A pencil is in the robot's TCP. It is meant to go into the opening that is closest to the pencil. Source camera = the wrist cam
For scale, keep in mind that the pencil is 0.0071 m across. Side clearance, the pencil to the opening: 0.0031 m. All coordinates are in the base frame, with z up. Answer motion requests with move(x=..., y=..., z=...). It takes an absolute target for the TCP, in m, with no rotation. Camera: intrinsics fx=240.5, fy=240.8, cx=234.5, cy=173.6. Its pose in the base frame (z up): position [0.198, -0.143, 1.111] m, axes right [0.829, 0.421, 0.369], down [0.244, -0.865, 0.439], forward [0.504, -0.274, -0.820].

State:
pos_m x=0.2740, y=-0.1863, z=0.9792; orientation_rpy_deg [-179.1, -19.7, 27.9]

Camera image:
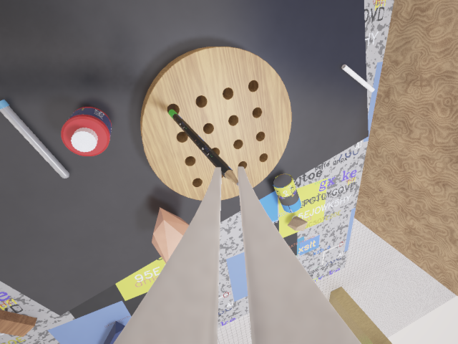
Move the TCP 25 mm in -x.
move(x=0.2490, y=-0.1863, z=0.9792)

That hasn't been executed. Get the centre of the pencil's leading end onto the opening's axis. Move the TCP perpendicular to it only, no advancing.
move(x=0.2769, y=-0.1846, z=0.9792)

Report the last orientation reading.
[-179.1, -19.7, 27.9]
